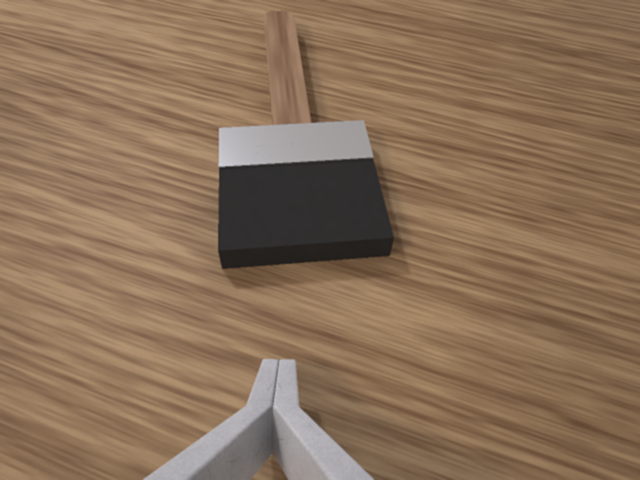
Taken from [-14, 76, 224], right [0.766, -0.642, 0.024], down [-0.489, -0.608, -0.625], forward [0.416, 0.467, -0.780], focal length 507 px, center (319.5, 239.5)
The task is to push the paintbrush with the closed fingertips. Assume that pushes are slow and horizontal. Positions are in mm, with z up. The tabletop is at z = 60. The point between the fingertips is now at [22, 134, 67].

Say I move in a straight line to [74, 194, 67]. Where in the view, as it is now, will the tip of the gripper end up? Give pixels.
[291, 202]

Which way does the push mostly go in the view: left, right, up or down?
up

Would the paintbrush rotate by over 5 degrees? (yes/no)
no
